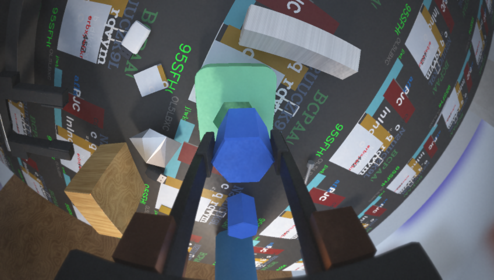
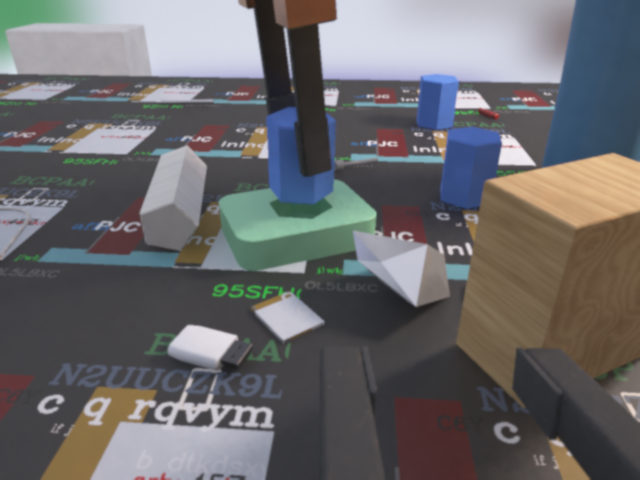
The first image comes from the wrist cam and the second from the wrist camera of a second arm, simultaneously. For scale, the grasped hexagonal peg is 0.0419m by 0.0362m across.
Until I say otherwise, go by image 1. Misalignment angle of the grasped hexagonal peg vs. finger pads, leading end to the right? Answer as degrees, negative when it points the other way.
0
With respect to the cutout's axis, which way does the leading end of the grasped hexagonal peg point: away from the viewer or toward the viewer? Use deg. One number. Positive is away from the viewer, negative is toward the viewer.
+1
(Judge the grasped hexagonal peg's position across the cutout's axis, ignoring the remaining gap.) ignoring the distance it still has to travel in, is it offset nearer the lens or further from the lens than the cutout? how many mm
further from the lens, 3 mm
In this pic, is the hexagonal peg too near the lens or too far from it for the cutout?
Too far
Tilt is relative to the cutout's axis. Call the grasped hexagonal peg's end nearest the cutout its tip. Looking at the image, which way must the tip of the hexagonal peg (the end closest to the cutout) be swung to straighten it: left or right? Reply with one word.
left
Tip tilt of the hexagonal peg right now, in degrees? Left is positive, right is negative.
-3°
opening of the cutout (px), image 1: (236, 121)
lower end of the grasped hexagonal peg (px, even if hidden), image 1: (242, 127)
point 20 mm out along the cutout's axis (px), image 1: (237, 132)
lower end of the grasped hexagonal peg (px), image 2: (301, 191)
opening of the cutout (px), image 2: (300, 205)
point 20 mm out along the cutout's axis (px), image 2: (300, 176)
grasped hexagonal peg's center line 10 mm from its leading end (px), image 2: (301, 177)
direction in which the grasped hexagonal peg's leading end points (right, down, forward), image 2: [-0.02, 0.84, 0.54]
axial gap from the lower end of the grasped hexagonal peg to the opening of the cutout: 7 mm
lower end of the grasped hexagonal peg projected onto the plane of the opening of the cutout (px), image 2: (301, 201)
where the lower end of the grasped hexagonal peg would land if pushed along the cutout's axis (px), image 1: (242, 123)
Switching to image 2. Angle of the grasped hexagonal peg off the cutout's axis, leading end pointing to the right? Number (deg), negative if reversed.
-1
